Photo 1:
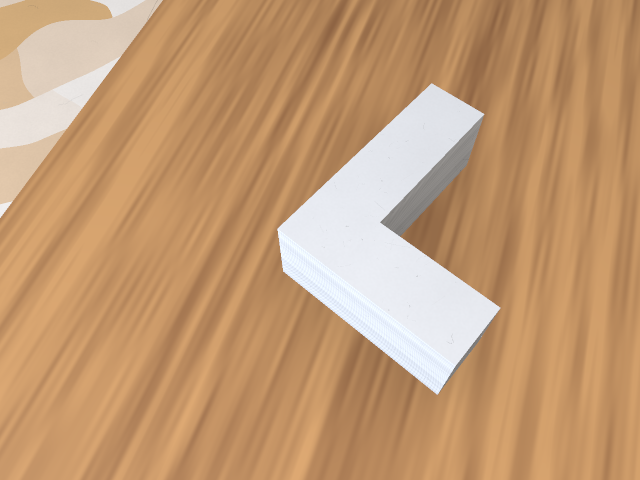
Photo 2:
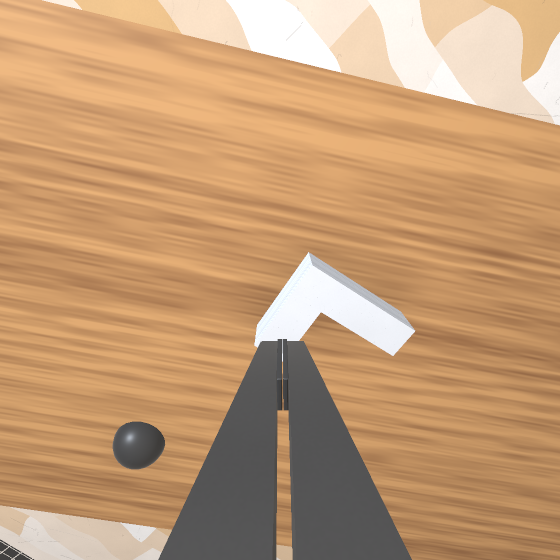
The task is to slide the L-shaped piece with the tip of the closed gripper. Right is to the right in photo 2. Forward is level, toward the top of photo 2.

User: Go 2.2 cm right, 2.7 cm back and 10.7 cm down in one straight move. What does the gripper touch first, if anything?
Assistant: The L-shaped piece
